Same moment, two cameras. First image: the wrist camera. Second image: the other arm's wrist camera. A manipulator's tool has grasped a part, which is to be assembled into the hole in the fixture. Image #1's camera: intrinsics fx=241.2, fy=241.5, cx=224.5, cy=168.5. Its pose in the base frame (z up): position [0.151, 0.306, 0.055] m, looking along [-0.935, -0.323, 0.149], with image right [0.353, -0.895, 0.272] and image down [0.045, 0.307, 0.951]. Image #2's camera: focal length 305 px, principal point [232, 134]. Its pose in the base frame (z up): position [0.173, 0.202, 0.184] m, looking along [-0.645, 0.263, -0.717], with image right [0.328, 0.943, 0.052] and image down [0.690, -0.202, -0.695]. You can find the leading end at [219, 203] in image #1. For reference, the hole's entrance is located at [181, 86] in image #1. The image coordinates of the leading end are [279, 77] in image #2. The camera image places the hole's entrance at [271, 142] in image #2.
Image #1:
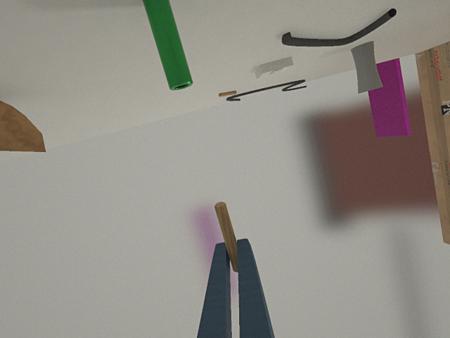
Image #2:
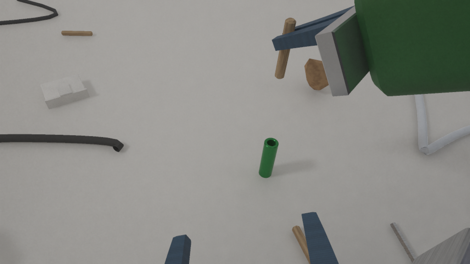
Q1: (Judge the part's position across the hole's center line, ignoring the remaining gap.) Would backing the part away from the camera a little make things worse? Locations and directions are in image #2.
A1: Yes
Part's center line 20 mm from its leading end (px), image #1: [231, 243]
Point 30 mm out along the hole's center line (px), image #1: [203, 158]
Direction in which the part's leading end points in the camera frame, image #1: [-0.27, -0.95, -0.14]
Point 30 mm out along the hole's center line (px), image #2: [278, 109]
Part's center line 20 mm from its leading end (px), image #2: [285, 44]
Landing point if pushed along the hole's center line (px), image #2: [266, 140]
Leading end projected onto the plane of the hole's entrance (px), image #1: [185, 87]
